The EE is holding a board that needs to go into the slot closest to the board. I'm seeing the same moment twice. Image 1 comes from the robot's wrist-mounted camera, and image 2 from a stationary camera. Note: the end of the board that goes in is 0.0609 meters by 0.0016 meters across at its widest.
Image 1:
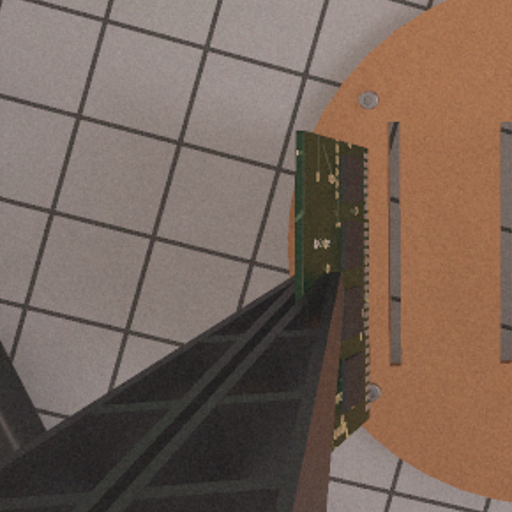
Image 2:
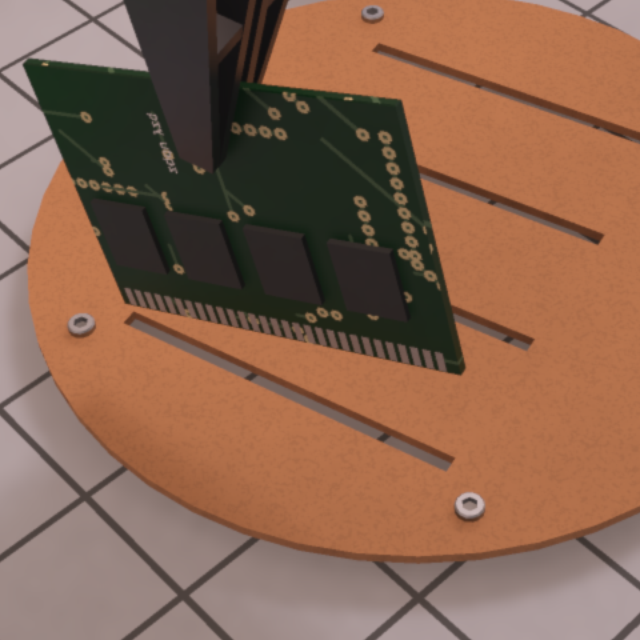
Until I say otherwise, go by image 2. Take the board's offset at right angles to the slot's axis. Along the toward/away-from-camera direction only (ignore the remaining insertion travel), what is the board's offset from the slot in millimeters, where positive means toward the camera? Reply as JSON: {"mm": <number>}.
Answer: {"mm": 4.0}
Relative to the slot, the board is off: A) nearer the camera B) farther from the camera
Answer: A
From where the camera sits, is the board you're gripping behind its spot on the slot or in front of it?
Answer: In front
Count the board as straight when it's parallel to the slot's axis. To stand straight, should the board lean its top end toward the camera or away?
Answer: toward
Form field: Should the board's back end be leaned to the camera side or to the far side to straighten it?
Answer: The back end should be leaned 9° to the camera side.
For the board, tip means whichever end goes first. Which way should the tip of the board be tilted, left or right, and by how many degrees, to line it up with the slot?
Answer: Left, 10 degrees
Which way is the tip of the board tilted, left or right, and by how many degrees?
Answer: Right, 10 degrees
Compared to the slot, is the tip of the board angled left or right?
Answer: Right.
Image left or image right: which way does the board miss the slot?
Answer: Image right
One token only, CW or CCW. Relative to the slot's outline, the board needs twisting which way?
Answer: CW
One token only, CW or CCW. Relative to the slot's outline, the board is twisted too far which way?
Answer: CCW
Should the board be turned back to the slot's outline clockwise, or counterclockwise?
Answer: clockwise
